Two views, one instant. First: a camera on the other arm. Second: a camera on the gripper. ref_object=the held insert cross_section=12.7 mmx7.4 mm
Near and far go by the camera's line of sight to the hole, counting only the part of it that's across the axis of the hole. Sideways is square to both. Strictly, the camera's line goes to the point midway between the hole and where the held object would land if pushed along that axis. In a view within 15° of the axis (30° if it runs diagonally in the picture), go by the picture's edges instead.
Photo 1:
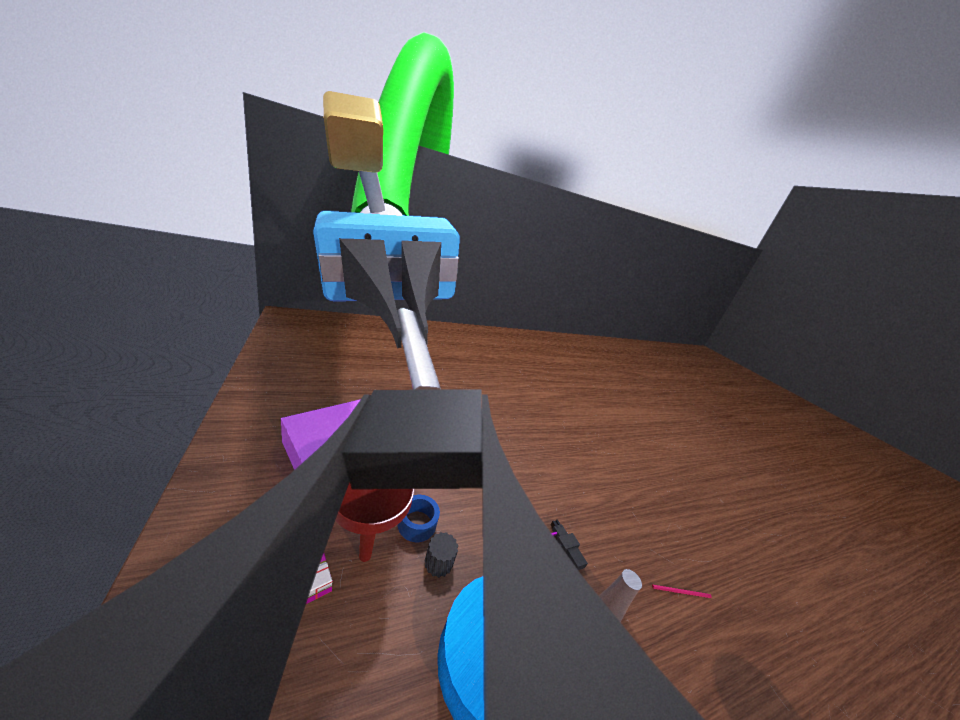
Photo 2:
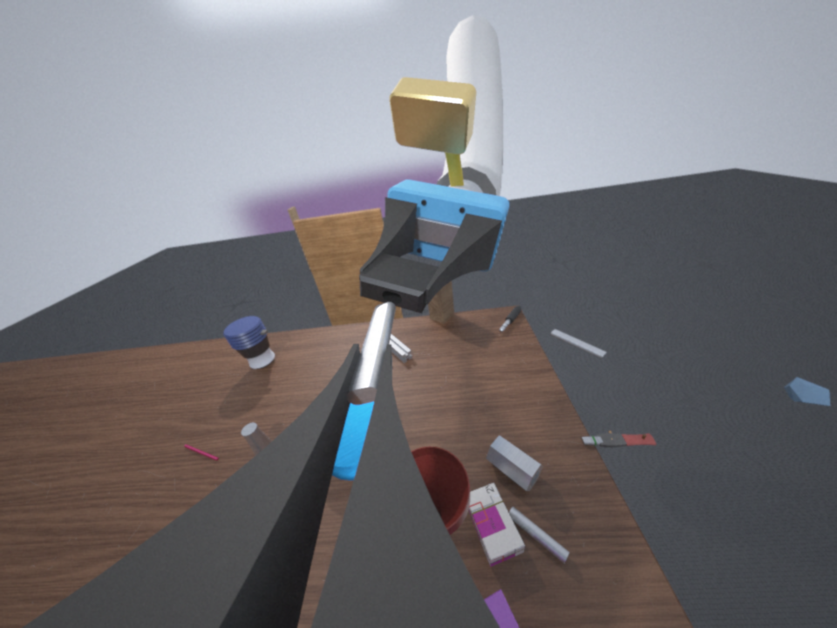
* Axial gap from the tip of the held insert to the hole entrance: 10 mm
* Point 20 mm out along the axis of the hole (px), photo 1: (431, 377)
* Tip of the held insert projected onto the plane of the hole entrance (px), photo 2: (392, 299)
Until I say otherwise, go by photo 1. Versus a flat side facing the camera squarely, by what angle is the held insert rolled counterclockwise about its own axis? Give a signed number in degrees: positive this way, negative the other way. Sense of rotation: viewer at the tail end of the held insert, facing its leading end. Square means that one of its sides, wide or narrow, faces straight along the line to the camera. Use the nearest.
32.5
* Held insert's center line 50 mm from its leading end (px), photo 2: (371, 361)
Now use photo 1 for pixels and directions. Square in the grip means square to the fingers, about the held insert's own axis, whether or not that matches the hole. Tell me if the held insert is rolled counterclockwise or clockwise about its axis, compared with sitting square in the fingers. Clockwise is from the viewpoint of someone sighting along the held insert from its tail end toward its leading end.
Counterclockwise
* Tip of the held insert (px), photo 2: (385, 309)
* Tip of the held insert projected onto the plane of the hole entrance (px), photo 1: (424, 406)
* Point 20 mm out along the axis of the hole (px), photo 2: (377, 315)
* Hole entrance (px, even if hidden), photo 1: (424, 403)
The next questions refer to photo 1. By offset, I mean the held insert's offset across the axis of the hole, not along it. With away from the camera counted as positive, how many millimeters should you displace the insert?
-2 mm
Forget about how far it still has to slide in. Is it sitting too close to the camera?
No
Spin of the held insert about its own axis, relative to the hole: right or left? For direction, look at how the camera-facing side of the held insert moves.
Right
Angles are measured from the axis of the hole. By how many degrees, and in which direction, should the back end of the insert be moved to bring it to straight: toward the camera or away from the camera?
5.2°, away from the camera
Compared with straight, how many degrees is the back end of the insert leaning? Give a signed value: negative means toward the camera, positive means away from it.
-5.2°
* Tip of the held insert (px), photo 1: (427, 392)
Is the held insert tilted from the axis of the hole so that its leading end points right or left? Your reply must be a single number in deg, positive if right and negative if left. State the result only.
19.4
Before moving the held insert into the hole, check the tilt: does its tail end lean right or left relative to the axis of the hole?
Left
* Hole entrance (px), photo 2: (392, 297)
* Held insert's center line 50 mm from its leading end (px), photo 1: (411, 332)
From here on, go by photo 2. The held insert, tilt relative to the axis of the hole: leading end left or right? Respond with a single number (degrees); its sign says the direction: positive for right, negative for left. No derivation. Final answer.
-10.5
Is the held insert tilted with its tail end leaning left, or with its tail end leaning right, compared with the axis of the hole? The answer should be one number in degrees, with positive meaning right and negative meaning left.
10.5
